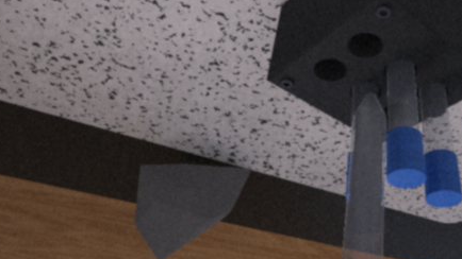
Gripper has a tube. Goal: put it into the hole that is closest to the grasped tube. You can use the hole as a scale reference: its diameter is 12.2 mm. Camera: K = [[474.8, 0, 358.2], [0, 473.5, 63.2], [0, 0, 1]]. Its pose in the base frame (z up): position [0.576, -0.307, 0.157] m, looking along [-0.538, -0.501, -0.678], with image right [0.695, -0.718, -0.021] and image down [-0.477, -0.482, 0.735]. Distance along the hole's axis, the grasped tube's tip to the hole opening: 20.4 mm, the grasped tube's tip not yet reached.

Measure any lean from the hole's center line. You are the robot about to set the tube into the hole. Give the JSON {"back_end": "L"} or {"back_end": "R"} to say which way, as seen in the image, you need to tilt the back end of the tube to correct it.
{"back_end": "R"}
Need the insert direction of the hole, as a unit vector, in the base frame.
[0.00, 0.00, -1.00]
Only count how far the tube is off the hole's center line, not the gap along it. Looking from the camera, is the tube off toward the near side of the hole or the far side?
Far side
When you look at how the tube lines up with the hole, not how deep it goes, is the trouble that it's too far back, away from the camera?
Yes
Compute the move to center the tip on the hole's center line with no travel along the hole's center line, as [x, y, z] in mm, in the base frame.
[-0.6, 2.2, 0.0]
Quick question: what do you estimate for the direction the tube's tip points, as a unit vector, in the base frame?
[0.02, -0.03, -1.00]
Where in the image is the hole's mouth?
(365, 45)
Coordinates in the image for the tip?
(371, 94)
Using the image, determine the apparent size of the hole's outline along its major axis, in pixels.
36
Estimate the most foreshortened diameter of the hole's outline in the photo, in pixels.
25
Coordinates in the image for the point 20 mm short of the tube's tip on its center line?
(368, 149)
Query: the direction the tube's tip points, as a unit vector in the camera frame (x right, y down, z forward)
[0.06, -0.73, 0.68]
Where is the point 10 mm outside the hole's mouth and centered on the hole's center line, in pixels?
(364, 67)
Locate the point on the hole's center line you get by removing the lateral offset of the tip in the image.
(364, 92)
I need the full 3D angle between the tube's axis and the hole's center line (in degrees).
2
